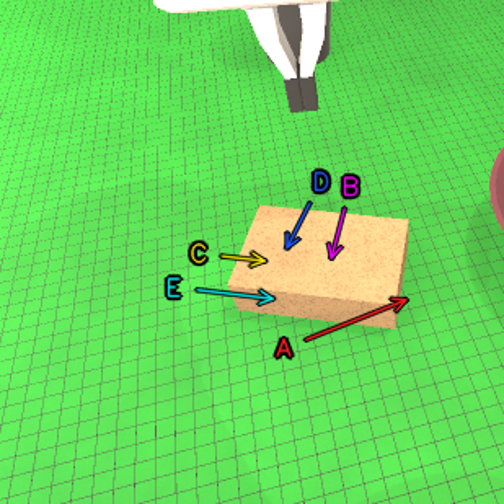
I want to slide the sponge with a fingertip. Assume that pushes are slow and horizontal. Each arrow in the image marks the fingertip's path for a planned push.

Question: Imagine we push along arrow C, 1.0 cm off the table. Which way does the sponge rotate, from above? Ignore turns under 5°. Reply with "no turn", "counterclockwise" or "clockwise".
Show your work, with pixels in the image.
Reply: The push goes from (221, 256) to (264, 260).
In the image, it goes mostly right.
The center of mass is at (324, 264).
The push's line passes through the center of mass.
Pushing right, through the center of mass, slides it with almost no turn.
Answer: no turn
